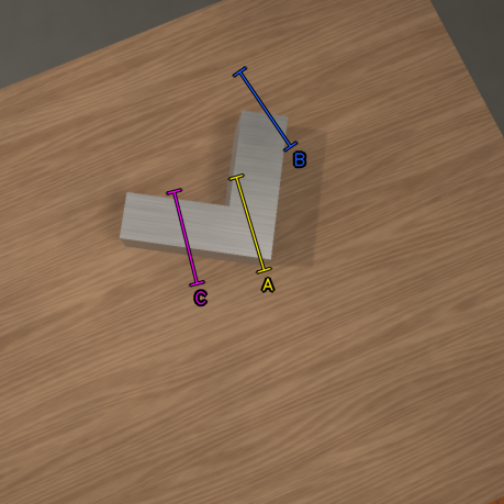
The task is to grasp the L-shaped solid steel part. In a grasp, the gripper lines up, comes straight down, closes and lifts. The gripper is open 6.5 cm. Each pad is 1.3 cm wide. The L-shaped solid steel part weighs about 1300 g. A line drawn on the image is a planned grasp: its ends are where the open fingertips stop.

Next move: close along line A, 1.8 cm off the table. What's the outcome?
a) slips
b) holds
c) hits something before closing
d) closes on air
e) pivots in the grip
c
